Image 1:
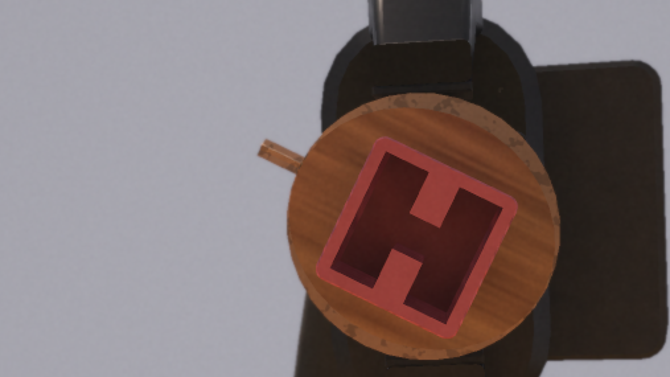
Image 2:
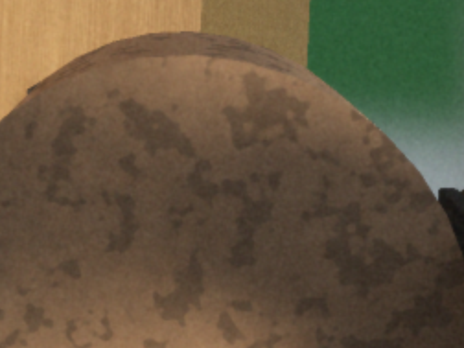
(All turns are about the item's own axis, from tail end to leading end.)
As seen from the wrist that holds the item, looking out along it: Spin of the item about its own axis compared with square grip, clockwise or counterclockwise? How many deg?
28.5° counterclockwise
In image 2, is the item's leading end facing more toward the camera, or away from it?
Away
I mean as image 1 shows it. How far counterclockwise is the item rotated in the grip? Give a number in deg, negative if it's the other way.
-28.5
